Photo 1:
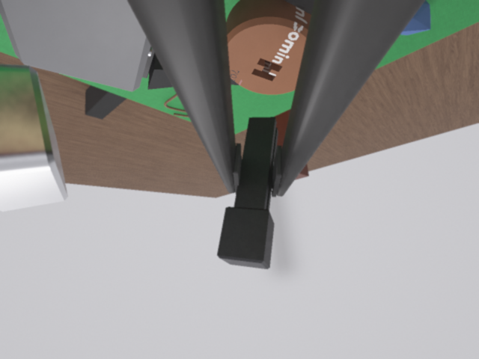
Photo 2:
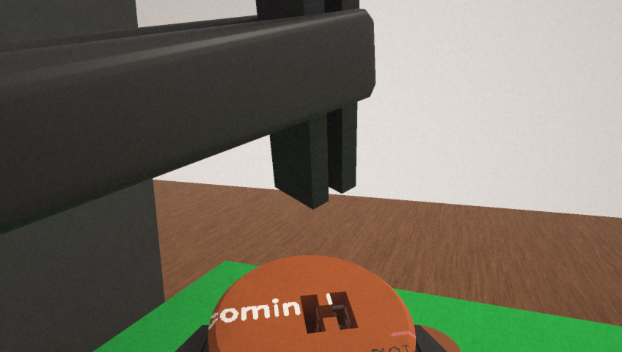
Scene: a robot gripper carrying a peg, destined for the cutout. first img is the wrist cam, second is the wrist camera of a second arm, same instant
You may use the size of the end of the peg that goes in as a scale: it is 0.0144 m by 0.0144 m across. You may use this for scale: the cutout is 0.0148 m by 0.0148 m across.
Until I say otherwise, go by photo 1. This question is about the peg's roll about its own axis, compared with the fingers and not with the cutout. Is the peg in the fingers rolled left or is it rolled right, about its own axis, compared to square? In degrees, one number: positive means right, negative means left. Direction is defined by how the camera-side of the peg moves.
-12
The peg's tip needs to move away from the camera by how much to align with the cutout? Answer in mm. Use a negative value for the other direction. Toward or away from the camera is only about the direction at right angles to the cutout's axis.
5
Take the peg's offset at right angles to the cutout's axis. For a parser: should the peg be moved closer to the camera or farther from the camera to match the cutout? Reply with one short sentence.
It should be moved farther from the camera.
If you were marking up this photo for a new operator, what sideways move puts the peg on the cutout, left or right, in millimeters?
Left, 2 mm
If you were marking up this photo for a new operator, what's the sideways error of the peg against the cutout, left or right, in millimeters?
Right, 2 mm
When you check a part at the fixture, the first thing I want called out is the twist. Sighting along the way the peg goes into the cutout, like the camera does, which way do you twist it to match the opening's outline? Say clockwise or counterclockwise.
clockwise
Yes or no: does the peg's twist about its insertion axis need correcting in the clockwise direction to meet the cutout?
Yes
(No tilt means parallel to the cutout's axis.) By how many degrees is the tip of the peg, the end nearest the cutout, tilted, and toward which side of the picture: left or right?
2° to the right
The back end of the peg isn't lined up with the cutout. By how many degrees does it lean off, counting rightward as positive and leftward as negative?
-2°
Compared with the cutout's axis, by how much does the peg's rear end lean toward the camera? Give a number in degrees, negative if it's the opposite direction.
5
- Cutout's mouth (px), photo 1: (266, 70)
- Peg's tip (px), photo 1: (264, 125)
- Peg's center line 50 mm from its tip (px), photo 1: (252, 210)
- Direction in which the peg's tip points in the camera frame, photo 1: [0.15, -0.91, 0.40]
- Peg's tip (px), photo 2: (315, 186)
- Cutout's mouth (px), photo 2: (327, 311)
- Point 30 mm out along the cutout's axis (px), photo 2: (332, 226)
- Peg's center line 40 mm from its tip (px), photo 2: (307, 13)
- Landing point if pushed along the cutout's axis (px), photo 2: (310, 311)
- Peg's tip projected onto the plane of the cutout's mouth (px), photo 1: (270, 65)
